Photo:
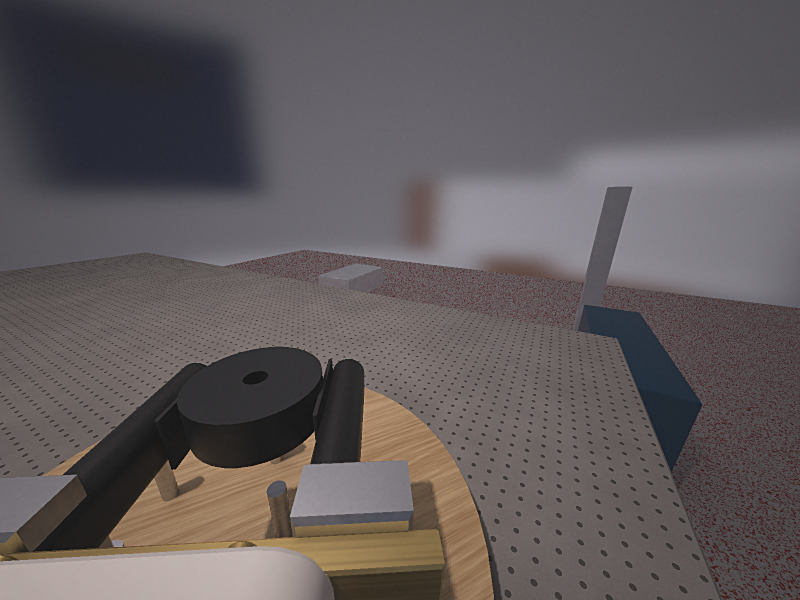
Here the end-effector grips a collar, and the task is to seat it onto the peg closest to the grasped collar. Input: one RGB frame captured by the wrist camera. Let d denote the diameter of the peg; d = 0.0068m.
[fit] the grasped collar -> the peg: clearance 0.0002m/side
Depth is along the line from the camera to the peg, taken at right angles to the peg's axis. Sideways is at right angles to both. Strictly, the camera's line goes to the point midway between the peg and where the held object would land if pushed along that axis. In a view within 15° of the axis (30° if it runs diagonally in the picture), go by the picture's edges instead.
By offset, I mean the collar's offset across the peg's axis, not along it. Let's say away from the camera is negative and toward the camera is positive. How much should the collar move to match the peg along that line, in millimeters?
-1.2 mm
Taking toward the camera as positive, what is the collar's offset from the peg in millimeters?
1.2 mm
